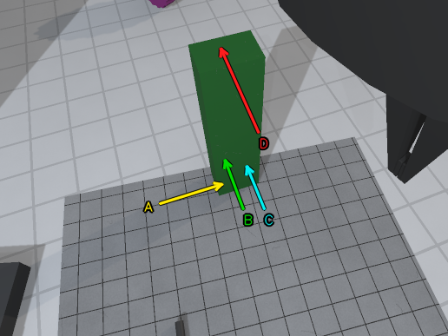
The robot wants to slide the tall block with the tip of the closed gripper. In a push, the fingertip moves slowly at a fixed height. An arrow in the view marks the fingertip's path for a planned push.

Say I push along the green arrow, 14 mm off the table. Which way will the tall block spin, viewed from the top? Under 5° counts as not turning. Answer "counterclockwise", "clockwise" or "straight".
clockwise
